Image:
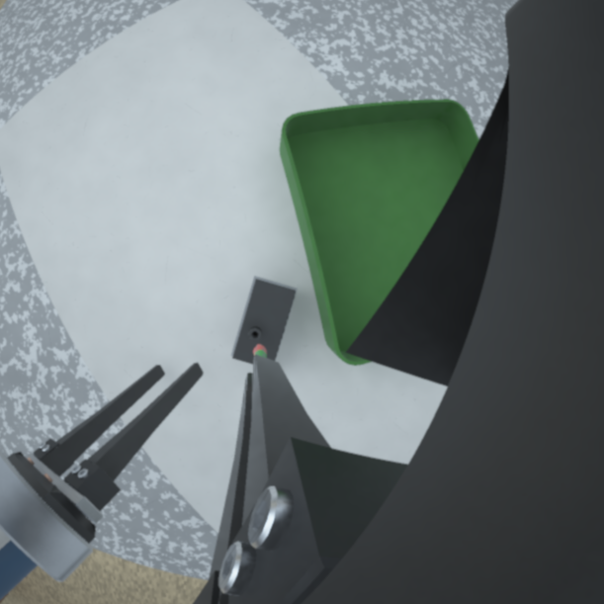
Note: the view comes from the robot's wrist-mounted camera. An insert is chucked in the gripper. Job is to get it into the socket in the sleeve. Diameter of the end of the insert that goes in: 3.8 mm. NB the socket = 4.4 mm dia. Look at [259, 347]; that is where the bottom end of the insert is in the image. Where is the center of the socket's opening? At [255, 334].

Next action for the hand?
Swing the insert's rear end 2° left, pivoting on its tip. Shift the insert 0.0031 m left and 0.0022 m up in the image. Then guide it straight in.
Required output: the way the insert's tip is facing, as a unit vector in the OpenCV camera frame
[0.00, 0.00, 1.00]
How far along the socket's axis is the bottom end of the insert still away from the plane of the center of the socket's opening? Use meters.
Hard to tell from nearly end-on: probably 0.0250 to 0.0460 m. A side view would settle it.
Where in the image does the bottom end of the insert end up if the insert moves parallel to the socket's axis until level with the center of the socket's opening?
[260, 338]
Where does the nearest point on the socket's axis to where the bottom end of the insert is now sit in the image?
[253, 343]
